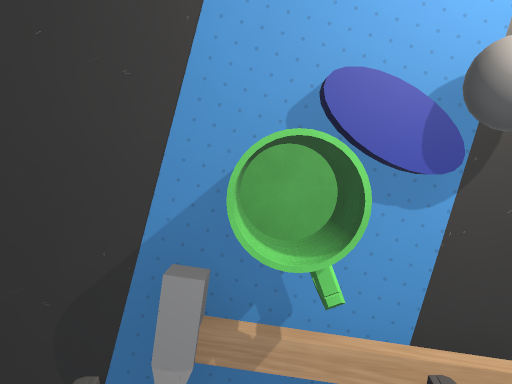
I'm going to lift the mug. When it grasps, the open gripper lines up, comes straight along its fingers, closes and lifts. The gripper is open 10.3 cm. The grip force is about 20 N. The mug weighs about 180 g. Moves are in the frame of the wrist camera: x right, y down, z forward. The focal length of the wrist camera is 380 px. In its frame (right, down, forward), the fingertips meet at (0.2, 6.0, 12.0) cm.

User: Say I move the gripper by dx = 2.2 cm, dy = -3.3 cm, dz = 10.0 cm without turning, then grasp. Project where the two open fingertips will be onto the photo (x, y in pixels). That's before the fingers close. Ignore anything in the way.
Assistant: (209, 239) and (387, 237)

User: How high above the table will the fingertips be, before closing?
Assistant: 5.5 cm

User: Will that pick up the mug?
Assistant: Yes.
